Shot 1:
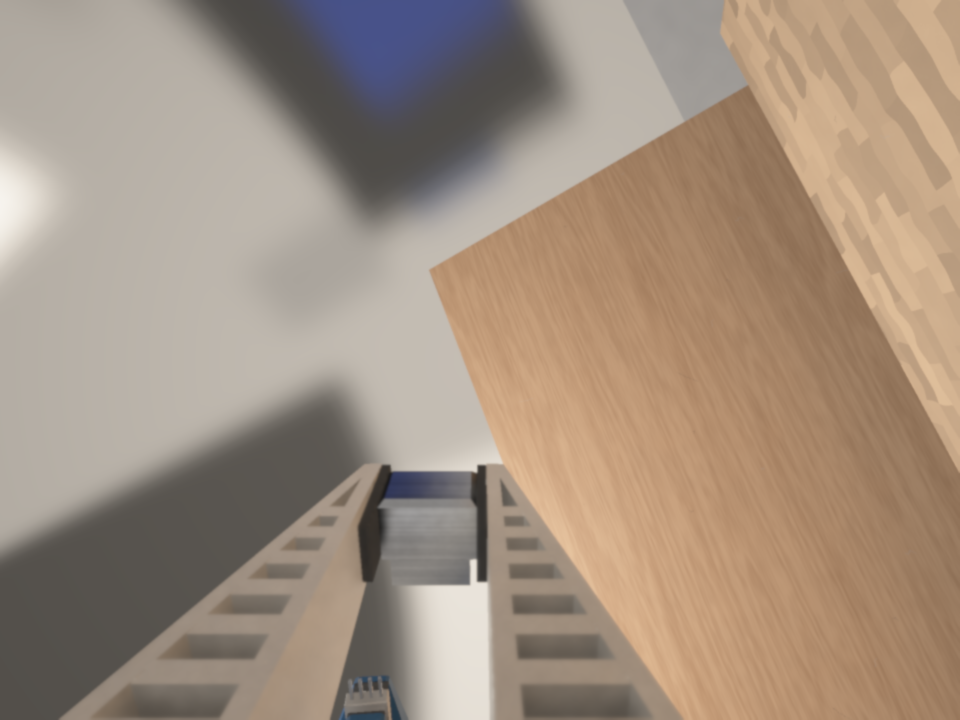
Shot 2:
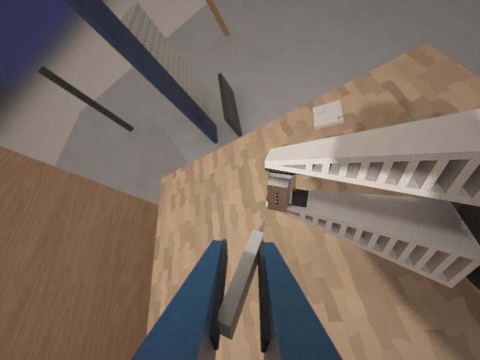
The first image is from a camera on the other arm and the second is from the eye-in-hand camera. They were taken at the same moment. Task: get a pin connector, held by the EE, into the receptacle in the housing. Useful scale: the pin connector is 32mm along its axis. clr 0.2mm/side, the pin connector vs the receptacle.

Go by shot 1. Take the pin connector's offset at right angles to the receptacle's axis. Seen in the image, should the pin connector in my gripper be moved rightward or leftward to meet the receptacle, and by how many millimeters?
Rightward, 19.0 mm
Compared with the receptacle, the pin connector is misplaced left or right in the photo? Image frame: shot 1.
Left
